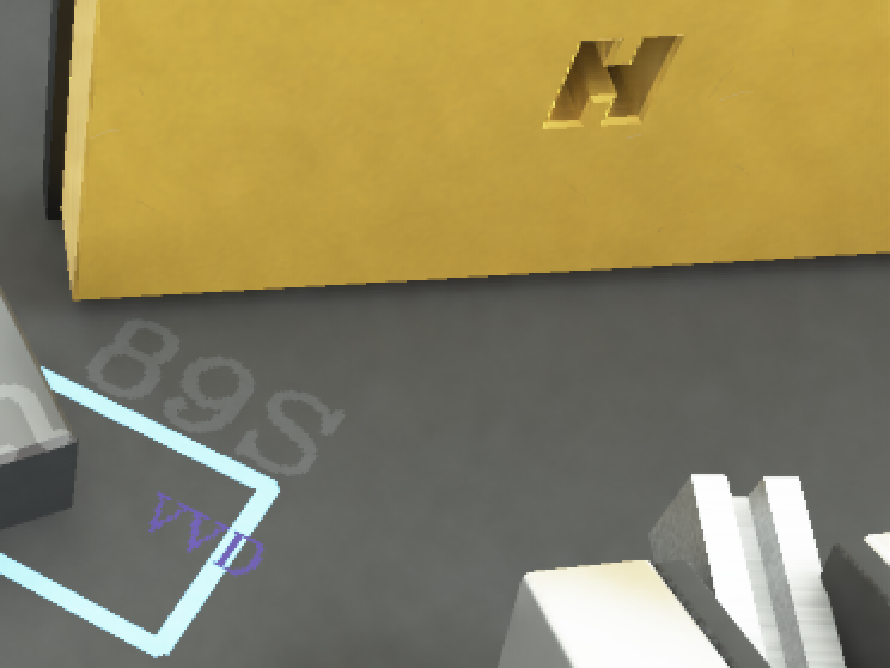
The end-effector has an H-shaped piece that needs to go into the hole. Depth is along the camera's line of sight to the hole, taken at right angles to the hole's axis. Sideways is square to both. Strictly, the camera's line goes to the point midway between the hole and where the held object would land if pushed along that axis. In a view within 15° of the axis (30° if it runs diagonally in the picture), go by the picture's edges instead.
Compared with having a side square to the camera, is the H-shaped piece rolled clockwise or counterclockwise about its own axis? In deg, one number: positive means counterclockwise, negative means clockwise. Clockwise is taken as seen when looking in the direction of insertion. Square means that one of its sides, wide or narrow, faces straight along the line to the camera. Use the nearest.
-30
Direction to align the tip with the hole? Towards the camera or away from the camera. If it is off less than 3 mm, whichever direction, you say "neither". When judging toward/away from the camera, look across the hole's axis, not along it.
towards
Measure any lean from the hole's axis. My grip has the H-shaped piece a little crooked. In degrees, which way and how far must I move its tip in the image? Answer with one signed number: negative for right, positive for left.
6°
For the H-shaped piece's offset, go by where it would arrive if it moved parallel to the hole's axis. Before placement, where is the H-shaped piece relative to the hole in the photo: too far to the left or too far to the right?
It's too far to the left.
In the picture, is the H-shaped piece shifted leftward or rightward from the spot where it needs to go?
It's shifted leftward.
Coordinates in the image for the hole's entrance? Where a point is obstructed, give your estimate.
(611, 83)
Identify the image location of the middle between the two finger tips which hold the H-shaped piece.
(725, 626)
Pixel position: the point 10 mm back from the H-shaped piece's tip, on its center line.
(747, 628)
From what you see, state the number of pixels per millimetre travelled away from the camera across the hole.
9.0
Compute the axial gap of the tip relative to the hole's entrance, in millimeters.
37.9 mm
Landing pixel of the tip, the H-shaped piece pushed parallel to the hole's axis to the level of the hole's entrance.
(585, 133)
